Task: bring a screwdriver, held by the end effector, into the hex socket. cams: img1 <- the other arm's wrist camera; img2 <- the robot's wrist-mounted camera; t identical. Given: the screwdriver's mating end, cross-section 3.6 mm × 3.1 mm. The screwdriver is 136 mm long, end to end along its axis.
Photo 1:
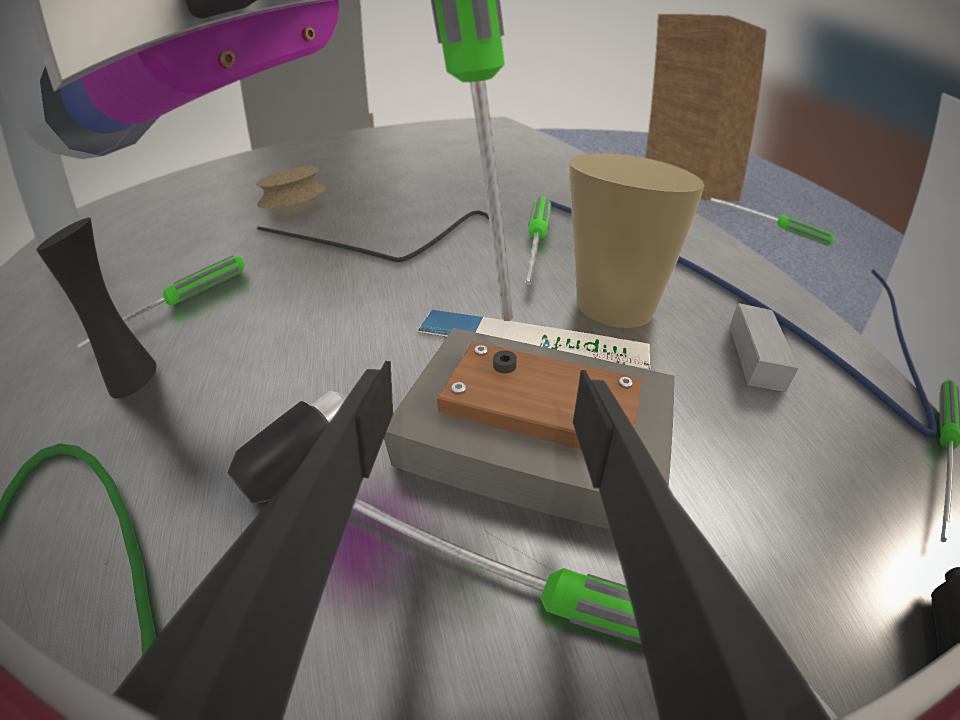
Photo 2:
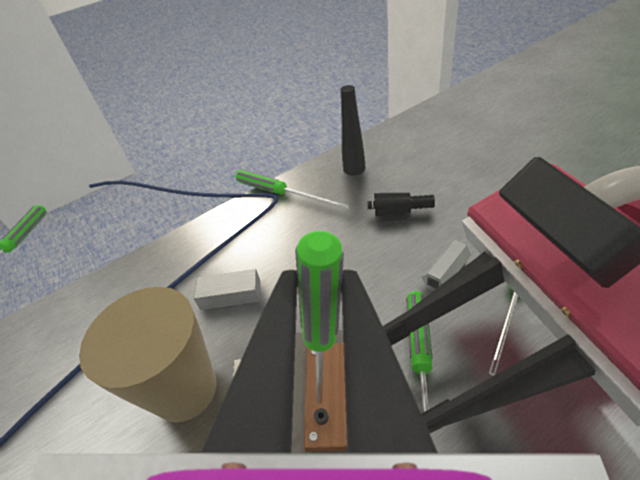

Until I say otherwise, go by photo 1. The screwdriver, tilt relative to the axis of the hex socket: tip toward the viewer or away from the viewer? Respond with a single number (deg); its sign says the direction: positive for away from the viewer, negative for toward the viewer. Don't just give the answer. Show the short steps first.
If it were straight, the screwdriver would be seen about 56° from end-on
It's seen about 50° from end-on
Its upper end leans 56 - 50 = 6° toward the viewer, so its tip points away from the viewer
Answer: 6
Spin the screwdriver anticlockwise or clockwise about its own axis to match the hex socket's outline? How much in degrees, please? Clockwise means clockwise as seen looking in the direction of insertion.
Hard to tell from this view: somewhere between 36° clockwise and 1° clockwise. A closer look or another angle would help.
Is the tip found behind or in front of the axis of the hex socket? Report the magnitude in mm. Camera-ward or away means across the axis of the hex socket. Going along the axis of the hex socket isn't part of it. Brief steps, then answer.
Photo 1: tip at [507, 318], hex socket at [504, 357]
Photo 2: tip at [319, 400], hex socket at [320, 415]
Let g be the gap along the axis, d the offset away from photo 1's camera, and s the offset to the right in photo 1
s ≈ 0.5 mm
In photo 1 it looks 12.4 mm out along the axis: 0.77 g + 0.64 d = 12.4
In photo 2 it looks 1.7 mm across the axis (right is positive): -1.0 d + 0.03 s = 1.7
Solving: g = 17.5 mm, d = -1.7 mm
Answer: in front, 1.7 mm
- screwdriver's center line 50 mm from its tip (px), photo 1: [489, 166]
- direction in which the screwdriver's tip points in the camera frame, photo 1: [0.13, 0.70, 0.71]
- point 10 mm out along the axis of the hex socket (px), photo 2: [318, 408]
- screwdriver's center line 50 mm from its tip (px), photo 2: [319, 362]
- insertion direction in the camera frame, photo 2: [0.13, 0.69, 0.72]
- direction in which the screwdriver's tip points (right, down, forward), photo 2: [0.00, 0.64, 0.77]
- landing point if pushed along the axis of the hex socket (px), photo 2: [323, 413]
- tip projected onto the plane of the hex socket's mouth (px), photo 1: [506, 361]
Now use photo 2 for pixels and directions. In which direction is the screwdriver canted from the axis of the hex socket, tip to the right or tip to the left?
left
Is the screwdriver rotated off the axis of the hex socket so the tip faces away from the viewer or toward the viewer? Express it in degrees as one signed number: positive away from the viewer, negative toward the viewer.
6
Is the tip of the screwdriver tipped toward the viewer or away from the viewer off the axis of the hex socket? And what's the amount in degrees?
away, 6°
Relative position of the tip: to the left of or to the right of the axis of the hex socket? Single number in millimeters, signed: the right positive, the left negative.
1.7
